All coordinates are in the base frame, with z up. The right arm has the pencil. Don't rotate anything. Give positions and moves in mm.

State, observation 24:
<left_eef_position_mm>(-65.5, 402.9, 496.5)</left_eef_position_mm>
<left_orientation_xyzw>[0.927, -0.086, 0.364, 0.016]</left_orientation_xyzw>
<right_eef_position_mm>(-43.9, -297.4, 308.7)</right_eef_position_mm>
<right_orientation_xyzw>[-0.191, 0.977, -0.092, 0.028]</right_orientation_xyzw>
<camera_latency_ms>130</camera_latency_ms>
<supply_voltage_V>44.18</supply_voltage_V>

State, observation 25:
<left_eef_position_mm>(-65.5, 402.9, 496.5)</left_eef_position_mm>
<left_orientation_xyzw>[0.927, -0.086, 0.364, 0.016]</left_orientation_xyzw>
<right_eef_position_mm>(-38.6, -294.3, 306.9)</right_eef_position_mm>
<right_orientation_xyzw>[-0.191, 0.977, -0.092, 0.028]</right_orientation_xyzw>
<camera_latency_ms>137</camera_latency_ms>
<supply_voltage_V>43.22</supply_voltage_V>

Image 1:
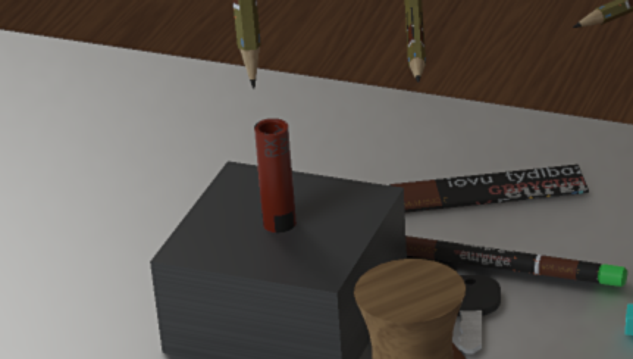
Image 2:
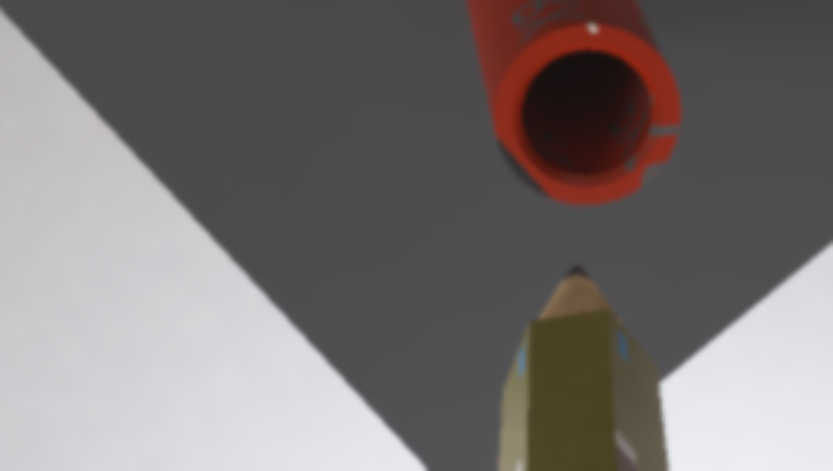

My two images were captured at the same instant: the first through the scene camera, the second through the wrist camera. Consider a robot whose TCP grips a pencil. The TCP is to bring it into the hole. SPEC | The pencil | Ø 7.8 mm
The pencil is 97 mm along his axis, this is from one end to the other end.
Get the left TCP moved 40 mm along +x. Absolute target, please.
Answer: (-25.5, 402.9, 496.5)
